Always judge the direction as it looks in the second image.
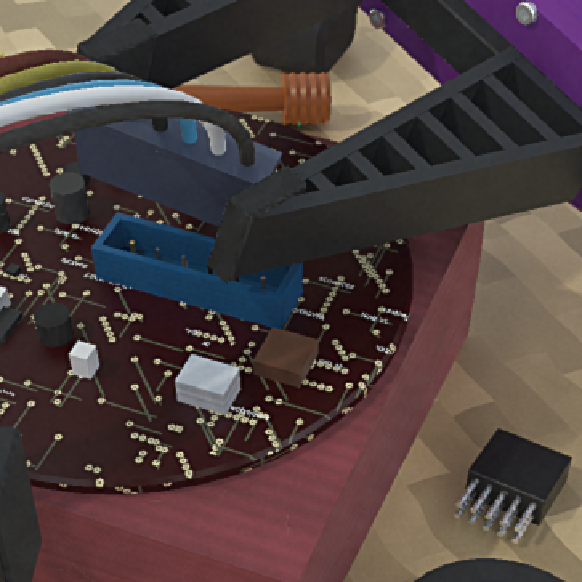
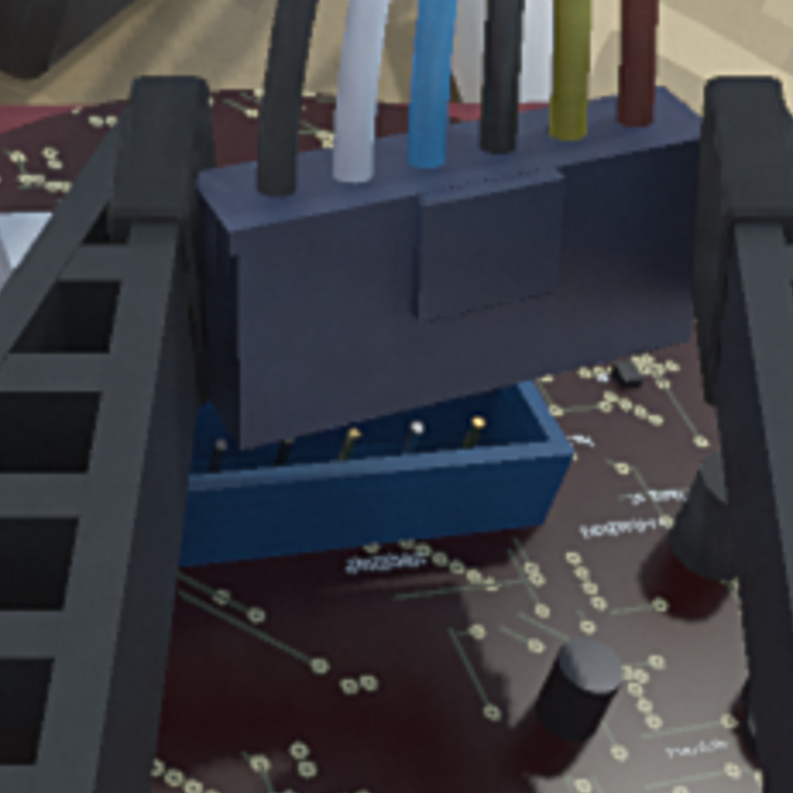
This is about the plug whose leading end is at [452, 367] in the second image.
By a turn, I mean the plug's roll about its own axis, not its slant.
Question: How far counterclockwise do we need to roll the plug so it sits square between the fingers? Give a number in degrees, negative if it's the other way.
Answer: -25
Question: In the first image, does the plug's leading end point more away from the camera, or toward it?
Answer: away
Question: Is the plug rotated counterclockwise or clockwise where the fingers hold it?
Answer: counterclockwise
